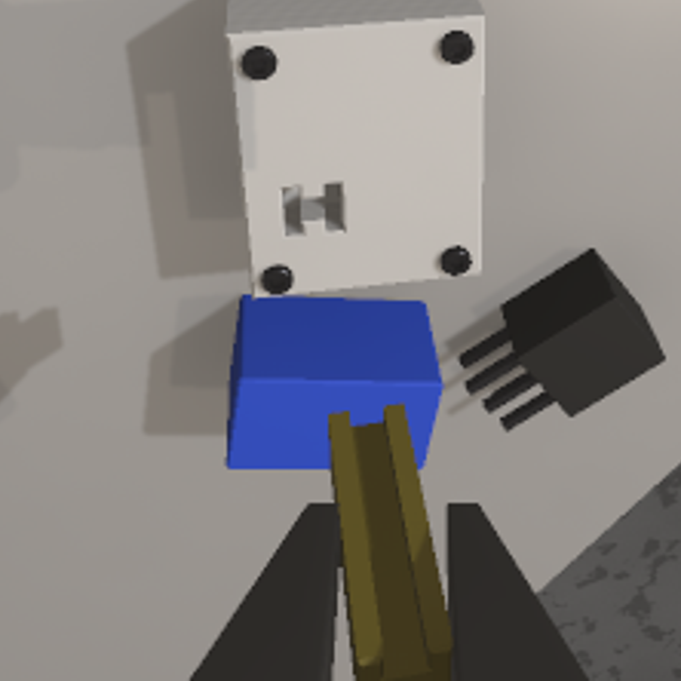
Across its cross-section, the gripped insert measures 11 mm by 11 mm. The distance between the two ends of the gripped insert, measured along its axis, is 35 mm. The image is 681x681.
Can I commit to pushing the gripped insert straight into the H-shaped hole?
Not yet. Swing the gripped insert's tail end 2° left, pivoting on its tip. Move the gripped insert 5.4 mm left. Then slide it straight in.

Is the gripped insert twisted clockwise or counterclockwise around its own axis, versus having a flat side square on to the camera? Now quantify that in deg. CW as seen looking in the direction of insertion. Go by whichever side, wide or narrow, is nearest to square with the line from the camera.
6° clockwise

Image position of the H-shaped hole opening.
(312, 211)

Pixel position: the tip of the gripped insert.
(366, 434)

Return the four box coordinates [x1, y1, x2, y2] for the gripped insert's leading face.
[331, 405, 400, 462]

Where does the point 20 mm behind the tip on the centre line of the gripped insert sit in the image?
(386, 562)

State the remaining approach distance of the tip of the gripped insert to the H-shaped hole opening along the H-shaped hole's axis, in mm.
52.0 mm

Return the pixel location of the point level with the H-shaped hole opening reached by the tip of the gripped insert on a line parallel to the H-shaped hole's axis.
(341, 209)
